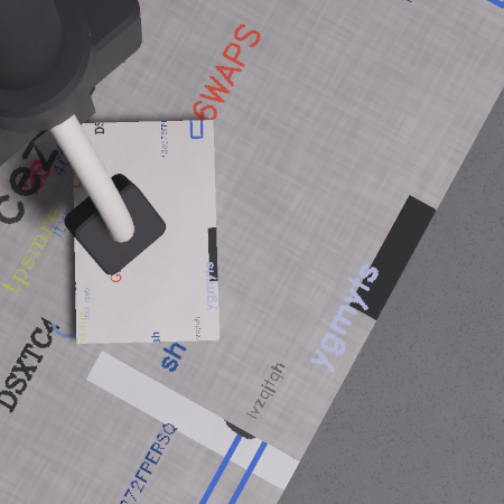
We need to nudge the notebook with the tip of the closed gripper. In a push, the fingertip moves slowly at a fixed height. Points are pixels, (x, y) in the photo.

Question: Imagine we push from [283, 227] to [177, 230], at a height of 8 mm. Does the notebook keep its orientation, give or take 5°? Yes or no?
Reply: Yes
